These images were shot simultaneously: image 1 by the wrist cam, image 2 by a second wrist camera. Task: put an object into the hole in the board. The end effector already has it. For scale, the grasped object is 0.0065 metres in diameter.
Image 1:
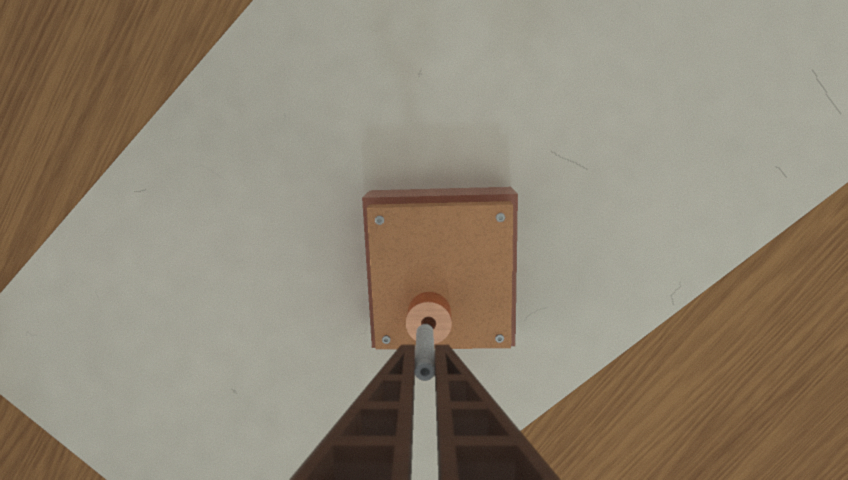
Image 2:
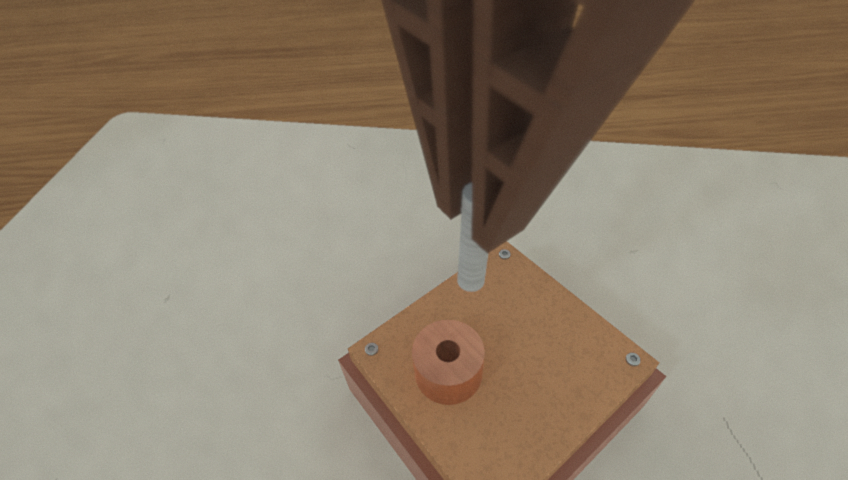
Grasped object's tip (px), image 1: x=424, y=332
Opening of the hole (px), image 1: x=428, y=323
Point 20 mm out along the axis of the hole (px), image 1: x=426, y=344
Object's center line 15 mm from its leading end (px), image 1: x=424, y=350
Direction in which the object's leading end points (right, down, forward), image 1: [0.00, -0.24, 0.97]
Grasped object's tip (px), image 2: x=470, y=280
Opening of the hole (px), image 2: x=448, y=350
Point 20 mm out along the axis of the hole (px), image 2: x=447, y=311
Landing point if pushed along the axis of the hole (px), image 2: x=468, y=333
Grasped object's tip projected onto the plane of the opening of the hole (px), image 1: x=427, y=306
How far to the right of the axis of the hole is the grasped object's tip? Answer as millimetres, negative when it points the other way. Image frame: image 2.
6
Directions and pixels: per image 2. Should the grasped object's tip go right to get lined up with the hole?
No
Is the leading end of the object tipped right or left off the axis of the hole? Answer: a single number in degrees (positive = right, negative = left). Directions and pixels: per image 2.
-2
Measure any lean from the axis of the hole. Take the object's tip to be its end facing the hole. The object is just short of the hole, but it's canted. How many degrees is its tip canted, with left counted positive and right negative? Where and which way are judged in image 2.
+2°
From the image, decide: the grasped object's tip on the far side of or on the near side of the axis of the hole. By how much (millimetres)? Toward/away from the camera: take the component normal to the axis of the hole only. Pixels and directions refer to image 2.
6 mm to the far side
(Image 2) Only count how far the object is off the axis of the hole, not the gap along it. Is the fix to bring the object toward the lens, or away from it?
Toward the lens, 6 mm.
